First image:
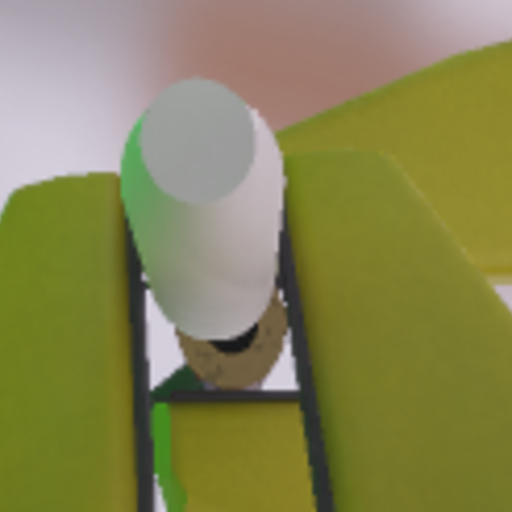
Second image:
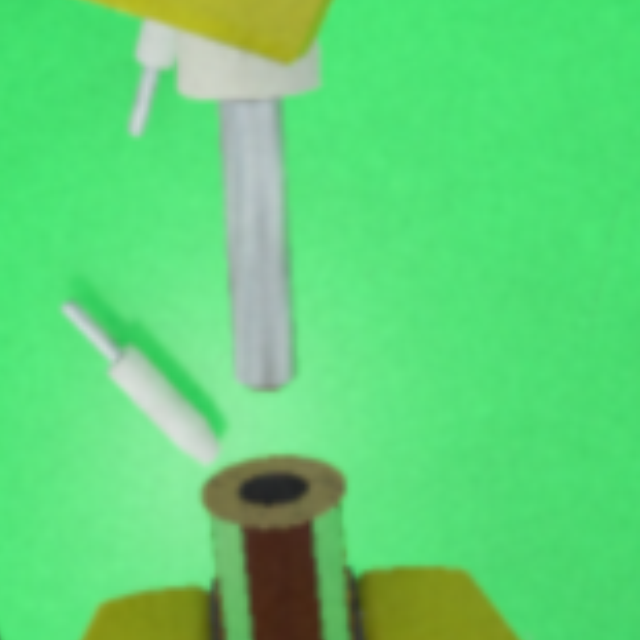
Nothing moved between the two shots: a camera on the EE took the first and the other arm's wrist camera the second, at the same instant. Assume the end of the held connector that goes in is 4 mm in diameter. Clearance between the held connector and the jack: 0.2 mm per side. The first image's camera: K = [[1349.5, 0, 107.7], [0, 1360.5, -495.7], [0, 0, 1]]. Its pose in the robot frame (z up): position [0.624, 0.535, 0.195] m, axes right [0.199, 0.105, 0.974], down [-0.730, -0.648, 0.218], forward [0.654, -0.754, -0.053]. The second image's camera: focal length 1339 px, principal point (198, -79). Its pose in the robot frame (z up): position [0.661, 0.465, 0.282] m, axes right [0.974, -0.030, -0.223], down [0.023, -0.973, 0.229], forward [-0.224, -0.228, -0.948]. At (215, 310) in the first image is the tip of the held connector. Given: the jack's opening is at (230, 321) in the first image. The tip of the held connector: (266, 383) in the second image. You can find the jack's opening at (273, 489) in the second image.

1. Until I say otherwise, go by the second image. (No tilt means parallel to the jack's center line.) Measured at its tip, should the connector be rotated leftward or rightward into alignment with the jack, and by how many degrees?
Rightward, 2.3°

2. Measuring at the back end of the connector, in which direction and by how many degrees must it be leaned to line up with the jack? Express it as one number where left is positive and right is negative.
+2.3°

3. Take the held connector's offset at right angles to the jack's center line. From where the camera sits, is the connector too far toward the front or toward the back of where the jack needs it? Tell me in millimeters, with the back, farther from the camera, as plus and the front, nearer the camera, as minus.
+1 mm

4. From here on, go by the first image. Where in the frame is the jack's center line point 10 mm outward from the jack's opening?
(230, 306)

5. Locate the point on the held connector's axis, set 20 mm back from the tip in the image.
(210, 259)

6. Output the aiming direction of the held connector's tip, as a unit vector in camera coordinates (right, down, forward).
[0.08, 0.62, 0.78]

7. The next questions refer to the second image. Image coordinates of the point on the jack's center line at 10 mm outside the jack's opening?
(257, 325)

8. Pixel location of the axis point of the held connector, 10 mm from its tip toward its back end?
(257, 219)

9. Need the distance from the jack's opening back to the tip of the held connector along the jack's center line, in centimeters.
0.6 cm

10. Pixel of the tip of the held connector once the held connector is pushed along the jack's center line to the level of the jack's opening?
(275, 480)

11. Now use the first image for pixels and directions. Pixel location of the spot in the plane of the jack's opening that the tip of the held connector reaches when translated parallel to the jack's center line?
(215, 319)

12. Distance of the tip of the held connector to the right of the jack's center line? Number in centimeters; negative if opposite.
-0.1

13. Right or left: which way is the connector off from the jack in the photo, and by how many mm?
Left, 1 mm
